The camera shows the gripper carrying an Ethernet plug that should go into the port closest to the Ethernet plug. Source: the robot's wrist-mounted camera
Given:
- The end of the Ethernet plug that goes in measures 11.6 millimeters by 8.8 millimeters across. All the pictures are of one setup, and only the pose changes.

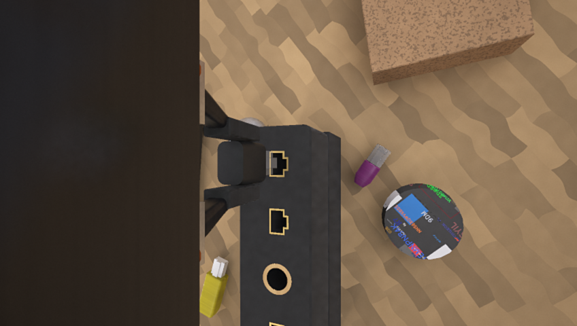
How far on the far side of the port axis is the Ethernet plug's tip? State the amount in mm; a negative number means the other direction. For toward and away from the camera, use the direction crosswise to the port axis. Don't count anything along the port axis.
+2
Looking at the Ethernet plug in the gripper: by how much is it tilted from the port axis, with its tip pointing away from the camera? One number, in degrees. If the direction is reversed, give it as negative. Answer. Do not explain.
+2.9
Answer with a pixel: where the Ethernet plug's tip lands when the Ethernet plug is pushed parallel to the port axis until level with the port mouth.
[272, 162]
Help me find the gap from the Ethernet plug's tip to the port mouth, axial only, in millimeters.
7

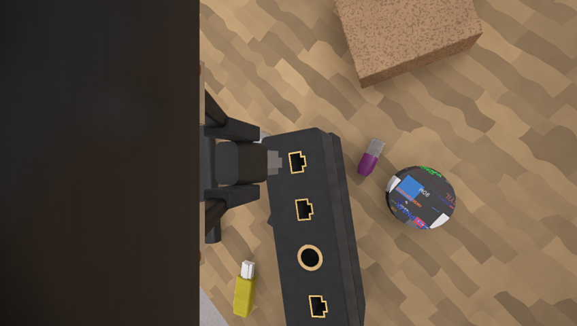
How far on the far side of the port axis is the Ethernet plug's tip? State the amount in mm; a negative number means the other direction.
0
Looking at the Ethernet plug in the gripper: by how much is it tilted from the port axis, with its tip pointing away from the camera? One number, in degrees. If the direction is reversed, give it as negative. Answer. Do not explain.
-6.2
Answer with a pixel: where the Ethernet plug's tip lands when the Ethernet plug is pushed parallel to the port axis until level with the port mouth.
[295, 162]
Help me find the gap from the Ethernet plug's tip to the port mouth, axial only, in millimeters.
40
